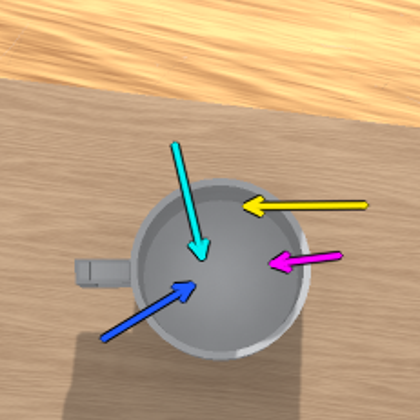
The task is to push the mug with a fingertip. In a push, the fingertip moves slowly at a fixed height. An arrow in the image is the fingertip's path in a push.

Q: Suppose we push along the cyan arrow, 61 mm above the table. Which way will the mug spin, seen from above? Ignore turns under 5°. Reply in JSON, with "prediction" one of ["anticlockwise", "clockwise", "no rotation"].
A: {"prediction": "no rotation"}
